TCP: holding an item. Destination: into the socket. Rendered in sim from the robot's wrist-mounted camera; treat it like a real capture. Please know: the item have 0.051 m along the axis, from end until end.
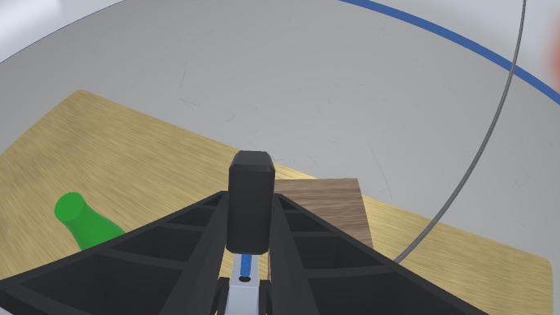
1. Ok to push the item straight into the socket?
Yes. It's lined up and straight, so guide it straight in.
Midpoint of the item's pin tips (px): [246, 263]
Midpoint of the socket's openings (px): [245, 267]
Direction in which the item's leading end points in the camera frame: [-0.03, 1.00, 0.08]
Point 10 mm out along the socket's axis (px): [247, 249]
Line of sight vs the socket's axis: 58 degrees
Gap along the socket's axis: 2.2 mm
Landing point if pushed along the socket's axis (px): [245, 267]
